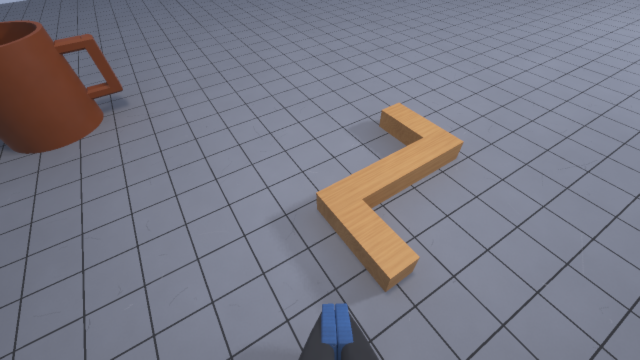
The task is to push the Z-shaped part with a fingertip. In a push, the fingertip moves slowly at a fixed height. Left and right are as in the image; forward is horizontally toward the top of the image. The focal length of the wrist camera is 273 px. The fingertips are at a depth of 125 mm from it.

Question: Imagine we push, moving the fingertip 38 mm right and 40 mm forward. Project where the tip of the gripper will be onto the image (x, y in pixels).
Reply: (401, 244)

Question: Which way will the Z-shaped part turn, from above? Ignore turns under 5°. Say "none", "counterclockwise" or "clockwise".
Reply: counterclockwise
